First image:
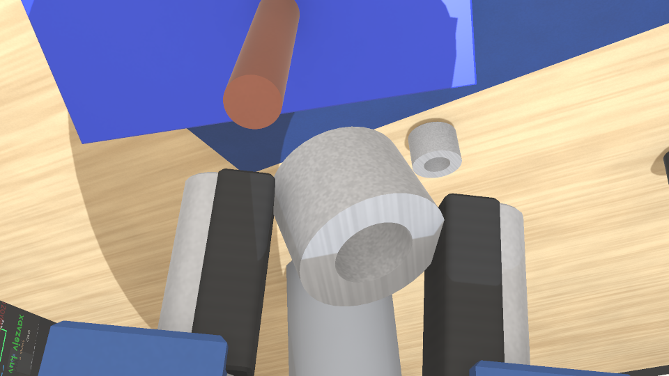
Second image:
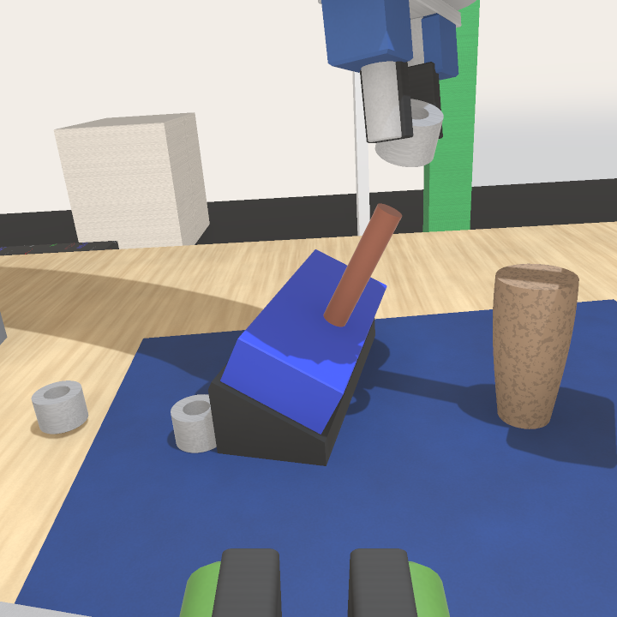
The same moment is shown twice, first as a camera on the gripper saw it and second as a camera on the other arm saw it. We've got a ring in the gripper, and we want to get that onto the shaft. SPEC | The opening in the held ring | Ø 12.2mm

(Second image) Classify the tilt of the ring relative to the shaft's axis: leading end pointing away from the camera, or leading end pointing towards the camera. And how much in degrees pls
18 deg away
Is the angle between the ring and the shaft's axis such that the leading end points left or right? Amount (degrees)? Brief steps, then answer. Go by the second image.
Leading end at (404, 152)
10 mm back along its center line: (409, 128)
If it were straight, that would be at (416, 128)
The difference has a component of 6.1 px left
At about 2.66 px/mm, that's 6.1 / 2.66 = 2.3 mm
Its back end leans asin(2.3 / 10) = 13° that way, so its leading end points right
Answer: 13 deg right
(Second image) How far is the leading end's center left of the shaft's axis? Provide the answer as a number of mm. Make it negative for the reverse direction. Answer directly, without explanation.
+5.4
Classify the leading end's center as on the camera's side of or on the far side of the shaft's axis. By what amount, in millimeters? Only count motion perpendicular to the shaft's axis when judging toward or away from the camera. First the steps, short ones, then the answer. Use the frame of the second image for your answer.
The second image: leading end at (404, 152), shaft at (389, 210)
The first image: leading end at (336, 183), shaft at (252, 102)
Let g be the gap along the axis, d the offset away from the second image's camera, and s the offset to the right in the second image
s ≈ -5.4 mm
In the second image it looks 22.0 mm out along the axis: 0.96 g + 0.26 d = 22.0
In the first image it looks 16.6 mm across the axis (right is positive): -0.87 d - 0.5 s = 16.6
Solving: g = 27.2 mm, d = -16.0 mm
Answer: 16.0 mm to the camera's side
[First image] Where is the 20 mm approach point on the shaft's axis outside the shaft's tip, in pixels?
(238, 150)
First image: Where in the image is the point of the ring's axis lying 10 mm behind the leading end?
(358, 224)
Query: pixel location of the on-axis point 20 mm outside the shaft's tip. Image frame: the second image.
(411, 168)
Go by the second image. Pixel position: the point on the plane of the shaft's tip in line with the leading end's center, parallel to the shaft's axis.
(373, 214)
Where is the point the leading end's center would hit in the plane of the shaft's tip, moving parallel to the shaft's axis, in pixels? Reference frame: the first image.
(337, 112)
